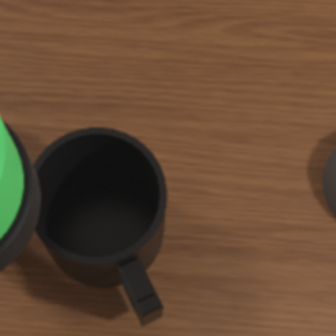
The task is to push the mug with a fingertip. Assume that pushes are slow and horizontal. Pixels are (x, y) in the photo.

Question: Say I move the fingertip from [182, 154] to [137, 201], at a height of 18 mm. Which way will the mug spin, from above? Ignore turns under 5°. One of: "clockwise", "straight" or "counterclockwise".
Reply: straight
